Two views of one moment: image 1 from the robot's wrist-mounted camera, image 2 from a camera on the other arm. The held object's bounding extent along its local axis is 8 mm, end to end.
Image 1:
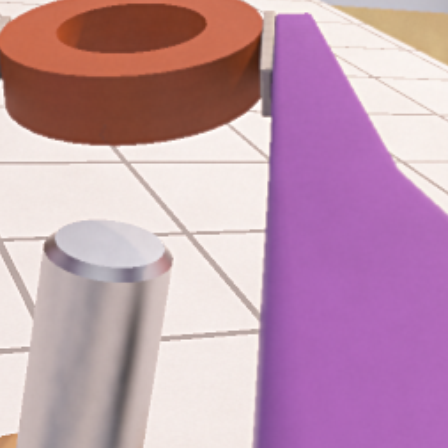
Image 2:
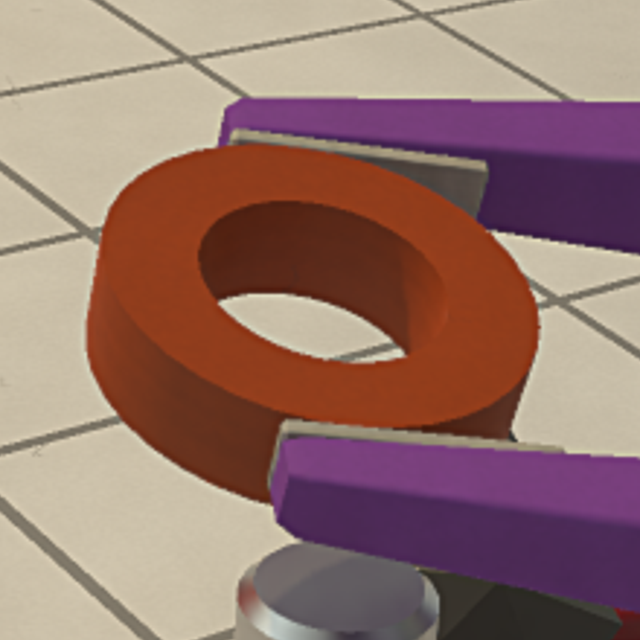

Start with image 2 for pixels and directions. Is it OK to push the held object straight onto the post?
No. Swing the held object's tail end 9° left and 10° farther from the camera, pivoting on its bottom. Move the held object 4.0 mm right. Then guide it straight on.
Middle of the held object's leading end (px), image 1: (136, 90)
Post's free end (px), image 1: (110, 242)
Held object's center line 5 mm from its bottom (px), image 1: (133, 53)
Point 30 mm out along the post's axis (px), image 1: (144, 10)
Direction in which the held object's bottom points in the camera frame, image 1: [0.04, 0.95, 0.31]
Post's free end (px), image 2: (339, 584)
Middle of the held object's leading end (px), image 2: (301, 371)
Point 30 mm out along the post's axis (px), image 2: (364, 231)
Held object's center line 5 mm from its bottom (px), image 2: (314, 318)
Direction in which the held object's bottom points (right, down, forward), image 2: [-0.25, 0.63, 0.74]
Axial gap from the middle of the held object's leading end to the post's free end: 18.7 mm
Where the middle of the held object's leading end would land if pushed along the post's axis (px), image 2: (289, 584)
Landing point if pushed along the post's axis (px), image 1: (115, 229)
